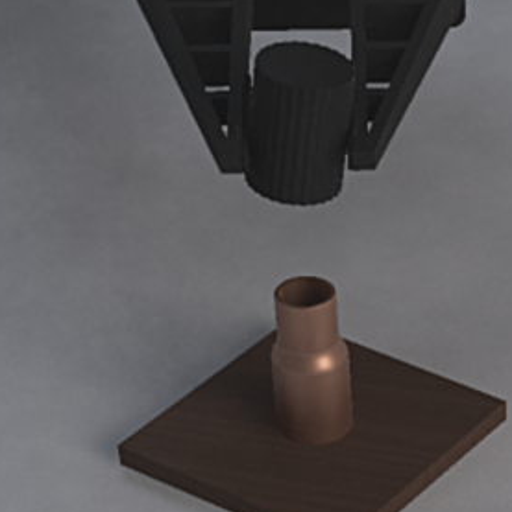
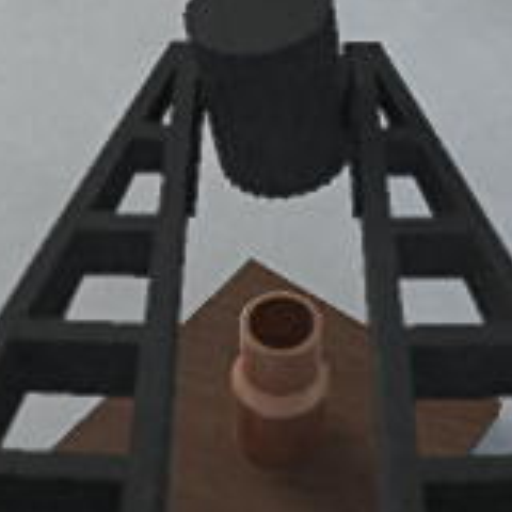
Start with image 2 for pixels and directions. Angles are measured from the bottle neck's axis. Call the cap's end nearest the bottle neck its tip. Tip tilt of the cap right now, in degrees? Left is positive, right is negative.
-8.9°
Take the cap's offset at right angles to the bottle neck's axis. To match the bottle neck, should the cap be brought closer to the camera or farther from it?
Closer
